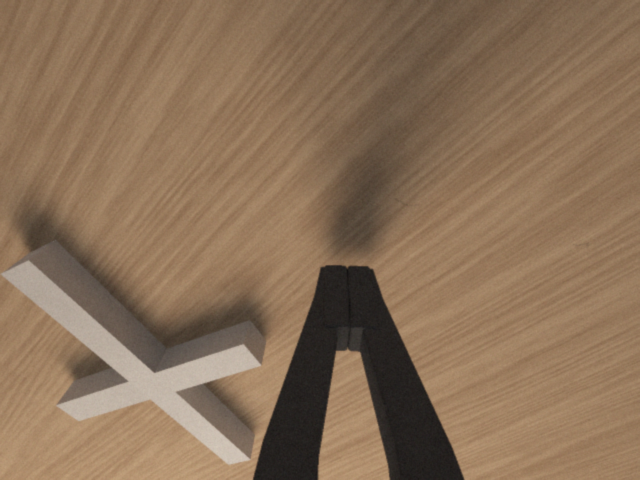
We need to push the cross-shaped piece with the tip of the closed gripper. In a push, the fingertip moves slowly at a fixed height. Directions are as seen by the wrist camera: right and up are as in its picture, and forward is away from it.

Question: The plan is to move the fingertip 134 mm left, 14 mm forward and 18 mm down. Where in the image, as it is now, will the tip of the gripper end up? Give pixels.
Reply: (41, 313)

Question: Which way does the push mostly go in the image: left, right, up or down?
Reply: left

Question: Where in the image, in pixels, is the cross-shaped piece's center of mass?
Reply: (158, 373)

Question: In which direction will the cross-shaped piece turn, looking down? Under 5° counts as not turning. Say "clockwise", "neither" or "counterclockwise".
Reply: counterclockwise
